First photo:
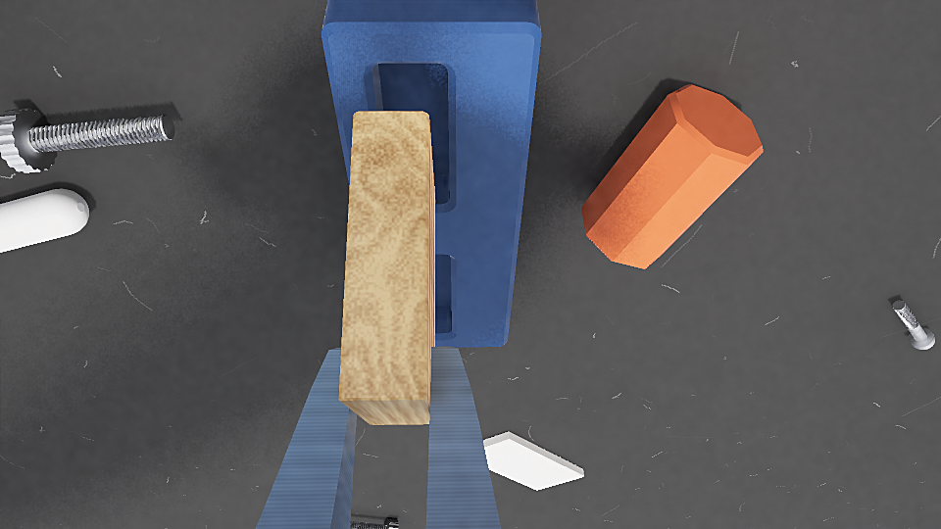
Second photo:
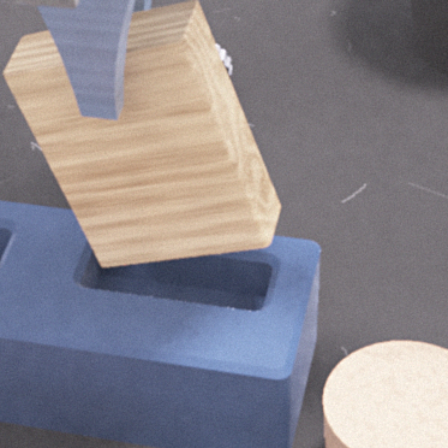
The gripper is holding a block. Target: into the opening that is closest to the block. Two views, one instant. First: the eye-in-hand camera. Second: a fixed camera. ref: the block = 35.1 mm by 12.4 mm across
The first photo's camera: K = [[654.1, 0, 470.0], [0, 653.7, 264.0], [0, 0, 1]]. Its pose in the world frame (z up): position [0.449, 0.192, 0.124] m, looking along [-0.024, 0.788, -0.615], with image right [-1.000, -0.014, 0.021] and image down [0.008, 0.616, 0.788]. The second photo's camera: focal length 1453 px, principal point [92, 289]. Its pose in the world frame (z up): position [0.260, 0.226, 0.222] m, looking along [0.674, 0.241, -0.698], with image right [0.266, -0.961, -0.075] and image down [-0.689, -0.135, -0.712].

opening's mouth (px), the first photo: [414, 146]
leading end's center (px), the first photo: [399, 161]
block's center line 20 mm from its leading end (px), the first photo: [397, 262]
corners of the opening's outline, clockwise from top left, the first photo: [370, 68], [447, 68], [449, 208], [388, 209]
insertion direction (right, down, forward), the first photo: [-0.02, -0.79, 0.62]
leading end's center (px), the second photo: [189, 236]
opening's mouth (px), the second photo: [176, 270]
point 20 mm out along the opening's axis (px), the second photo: [172, 191]
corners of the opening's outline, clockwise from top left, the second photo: [95, 235], [274, 258], [261, 307], [77, 281]
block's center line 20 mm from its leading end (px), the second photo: [152, 156]
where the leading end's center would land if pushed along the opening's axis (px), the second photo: [190, 263]
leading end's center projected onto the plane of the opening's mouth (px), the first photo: [401, 137]
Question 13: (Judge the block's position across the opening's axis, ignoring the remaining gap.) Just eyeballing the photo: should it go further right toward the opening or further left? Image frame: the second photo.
It should go further left.
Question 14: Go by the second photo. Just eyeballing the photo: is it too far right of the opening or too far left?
It's too far right.
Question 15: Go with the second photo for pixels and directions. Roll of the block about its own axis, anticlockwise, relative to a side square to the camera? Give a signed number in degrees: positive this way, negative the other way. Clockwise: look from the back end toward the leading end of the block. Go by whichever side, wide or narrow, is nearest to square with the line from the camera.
-28
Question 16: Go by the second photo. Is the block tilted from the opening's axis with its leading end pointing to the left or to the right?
right
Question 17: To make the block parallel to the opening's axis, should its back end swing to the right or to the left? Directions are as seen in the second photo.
right
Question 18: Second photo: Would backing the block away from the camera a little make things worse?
Yes
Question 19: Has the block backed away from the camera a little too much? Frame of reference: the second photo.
Yes
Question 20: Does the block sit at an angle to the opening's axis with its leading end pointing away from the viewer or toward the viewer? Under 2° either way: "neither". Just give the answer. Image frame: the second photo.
toward
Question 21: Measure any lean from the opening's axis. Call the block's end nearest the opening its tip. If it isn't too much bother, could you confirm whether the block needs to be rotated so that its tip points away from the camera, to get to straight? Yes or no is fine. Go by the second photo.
Yes
